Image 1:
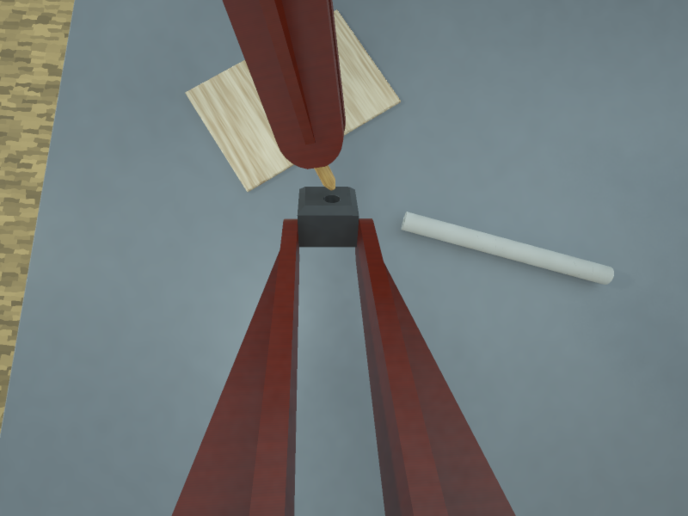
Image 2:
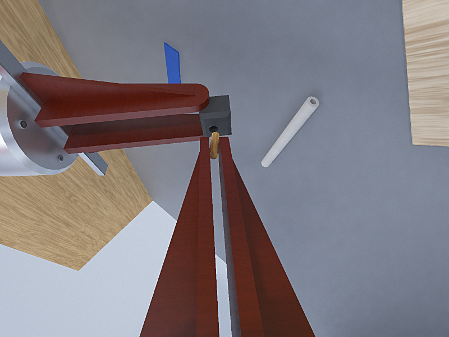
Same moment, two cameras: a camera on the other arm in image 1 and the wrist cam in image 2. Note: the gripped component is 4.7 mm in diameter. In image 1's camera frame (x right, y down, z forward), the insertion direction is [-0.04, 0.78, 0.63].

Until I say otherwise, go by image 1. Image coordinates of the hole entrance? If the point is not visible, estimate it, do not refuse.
(332, 198)
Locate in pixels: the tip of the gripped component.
(332, 188)
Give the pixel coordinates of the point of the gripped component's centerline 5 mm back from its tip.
(326, 176)
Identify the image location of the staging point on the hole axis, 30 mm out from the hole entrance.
(334, 111)
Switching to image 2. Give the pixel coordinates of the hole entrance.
(213, 129)
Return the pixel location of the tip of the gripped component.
(215, 133)
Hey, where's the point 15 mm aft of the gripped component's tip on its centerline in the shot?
(214, 144)
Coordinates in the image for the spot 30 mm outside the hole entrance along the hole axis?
(215, 170)
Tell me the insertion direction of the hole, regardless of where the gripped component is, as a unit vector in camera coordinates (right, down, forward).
[-0.06, -0.84, 0.54]
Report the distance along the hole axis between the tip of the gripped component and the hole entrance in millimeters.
3 mm
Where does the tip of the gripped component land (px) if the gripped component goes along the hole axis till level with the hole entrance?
(215, 129)
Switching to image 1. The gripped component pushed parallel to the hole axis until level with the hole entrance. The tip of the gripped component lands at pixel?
(332, 196)
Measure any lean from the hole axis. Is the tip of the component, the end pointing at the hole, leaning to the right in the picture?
Yes
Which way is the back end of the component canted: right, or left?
It's canted left.
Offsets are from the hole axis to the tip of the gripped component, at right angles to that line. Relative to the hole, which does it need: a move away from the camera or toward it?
toward
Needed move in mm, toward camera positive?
1 mm
